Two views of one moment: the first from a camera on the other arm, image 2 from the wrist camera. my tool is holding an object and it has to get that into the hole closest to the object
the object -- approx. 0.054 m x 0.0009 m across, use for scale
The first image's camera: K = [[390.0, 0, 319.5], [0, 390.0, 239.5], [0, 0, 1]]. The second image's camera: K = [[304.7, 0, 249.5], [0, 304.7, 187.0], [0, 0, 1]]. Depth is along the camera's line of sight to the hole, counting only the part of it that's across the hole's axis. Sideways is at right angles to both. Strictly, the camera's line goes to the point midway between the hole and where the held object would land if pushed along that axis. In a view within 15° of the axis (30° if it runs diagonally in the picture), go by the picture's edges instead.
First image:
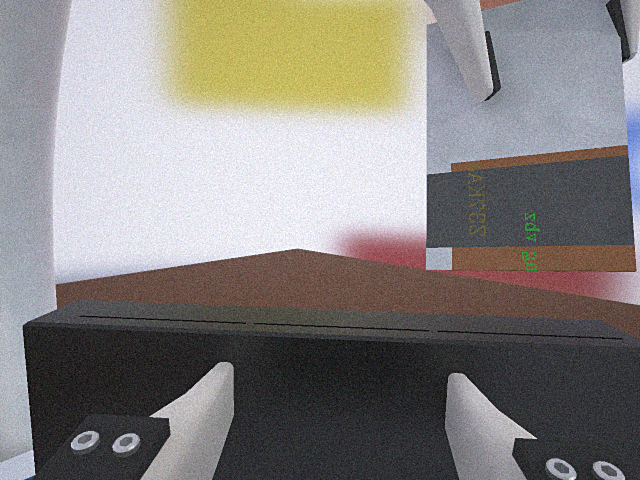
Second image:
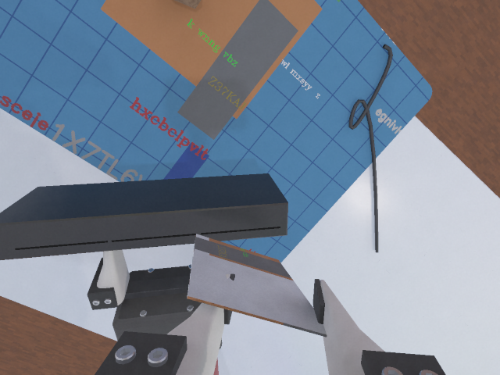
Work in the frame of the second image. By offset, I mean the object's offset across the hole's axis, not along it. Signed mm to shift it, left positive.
-4.7 mm
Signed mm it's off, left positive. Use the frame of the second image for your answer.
4.7 mm
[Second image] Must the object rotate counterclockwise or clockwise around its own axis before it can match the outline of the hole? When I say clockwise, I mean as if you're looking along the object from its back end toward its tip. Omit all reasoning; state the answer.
Counterclockwise
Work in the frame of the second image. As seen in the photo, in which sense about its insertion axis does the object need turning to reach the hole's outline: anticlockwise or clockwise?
anticlockwise
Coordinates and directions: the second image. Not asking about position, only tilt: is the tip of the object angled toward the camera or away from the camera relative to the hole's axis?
Away
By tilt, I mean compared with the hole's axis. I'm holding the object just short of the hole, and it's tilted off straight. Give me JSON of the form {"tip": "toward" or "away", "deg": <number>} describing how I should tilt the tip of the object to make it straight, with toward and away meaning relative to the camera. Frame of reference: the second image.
{"tip": "toward", "deg": 15}
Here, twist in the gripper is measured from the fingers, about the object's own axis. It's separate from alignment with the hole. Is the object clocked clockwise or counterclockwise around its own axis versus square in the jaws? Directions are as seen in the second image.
Clockwise
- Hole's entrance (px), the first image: x=528, y=334
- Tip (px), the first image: x=520, y=270
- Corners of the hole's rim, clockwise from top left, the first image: x=439, y=330, x=618, y=337, x=621, y=339, x=440, y=332
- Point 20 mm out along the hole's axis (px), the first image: x=535, y=269
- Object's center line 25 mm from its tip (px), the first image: x=517, y=187
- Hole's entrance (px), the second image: x=241, y=230
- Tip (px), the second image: x=238, y=247
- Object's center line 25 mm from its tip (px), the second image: x=242, y=260
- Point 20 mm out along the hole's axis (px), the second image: x=245, y=246
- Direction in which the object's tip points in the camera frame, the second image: [-0.14, -0.09, 0.99]
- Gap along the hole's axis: 19.7 mm
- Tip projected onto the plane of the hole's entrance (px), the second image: x=234, y=232
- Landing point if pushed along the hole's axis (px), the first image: x=514, y=335
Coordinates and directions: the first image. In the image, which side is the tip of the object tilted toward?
Right
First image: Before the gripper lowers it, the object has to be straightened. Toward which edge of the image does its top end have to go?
Right
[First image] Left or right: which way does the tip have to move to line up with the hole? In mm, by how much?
3.8 mm right
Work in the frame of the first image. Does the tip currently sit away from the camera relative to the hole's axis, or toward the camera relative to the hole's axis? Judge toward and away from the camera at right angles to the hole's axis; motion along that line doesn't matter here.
Toward
